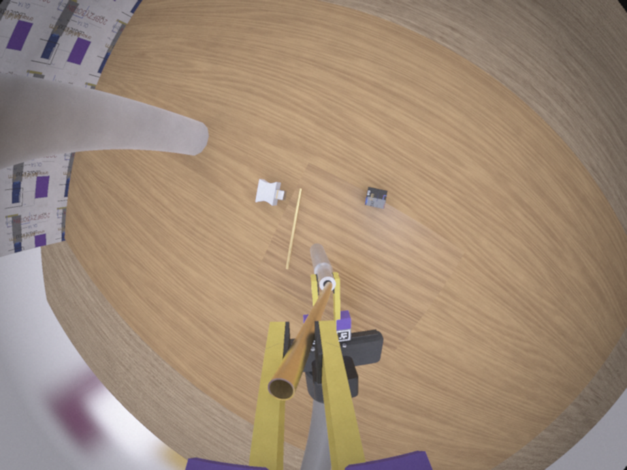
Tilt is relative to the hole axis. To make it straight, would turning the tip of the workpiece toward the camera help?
Yes
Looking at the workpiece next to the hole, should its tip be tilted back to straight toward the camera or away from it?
Its tip should be tilted back toward the camera.
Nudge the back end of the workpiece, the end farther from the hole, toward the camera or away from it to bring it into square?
Away from it
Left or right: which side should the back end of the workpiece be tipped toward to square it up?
Right
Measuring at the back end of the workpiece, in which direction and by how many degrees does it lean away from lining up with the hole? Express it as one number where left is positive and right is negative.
+6.4°
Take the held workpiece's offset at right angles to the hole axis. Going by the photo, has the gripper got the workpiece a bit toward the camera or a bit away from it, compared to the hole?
A bit toward the camera, 3 mm.
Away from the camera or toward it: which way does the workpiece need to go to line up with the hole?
away
